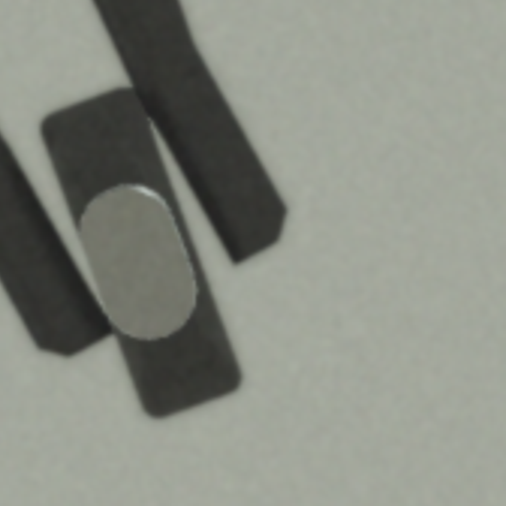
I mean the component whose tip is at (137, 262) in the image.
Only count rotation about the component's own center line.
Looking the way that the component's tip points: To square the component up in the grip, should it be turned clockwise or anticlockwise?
Clockwise
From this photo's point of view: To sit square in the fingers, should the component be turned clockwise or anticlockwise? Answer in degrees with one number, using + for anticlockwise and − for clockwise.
+9
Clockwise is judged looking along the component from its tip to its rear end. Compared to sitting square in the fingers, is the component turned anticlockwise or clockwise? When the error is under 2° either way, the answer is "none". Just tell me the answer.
Clockwise
